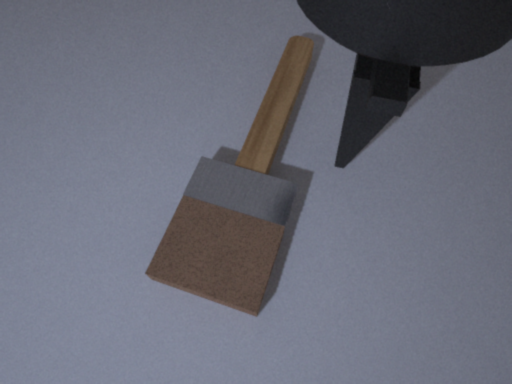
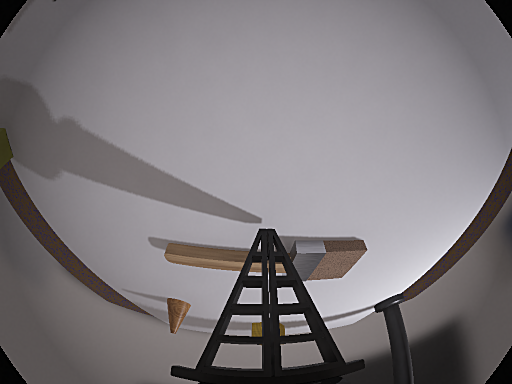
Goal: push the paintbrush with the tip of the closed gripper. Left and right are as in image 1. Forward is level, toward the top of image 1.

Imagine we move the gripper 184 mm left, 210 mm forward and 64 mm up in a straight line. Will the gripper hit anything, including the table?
No.
